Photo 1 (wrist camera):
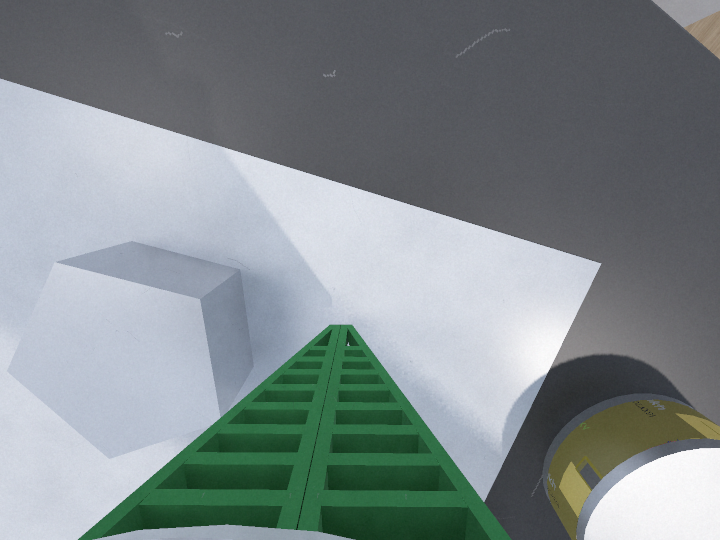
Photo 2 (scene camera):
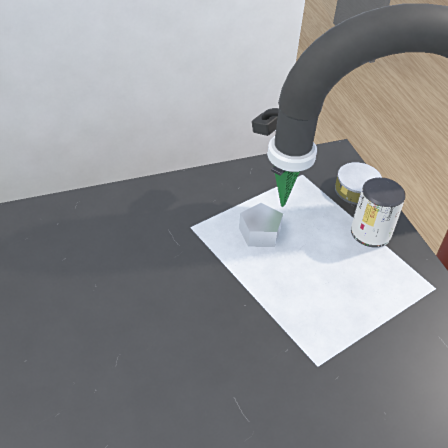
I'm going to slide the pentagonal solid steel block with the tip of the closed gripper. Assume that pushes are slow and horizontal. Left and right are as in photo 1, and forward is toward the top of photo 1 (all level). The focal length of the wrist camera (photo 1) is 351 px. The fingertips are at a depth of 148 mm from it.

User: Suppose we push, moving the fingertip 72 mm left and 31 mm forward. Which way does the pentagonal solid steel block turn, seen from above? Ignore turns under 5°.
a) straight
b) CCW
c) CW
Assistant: b

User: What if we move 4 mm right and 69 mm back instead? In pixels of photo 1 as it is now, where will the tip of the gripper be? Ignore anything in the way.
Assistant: (350, 465)

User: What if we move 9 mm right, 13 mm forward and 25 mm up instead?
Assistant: (363, 326)

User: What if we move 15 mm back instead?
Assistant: (341, 361)

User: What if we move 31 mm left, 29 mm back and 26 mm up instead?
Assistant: (254, 430)
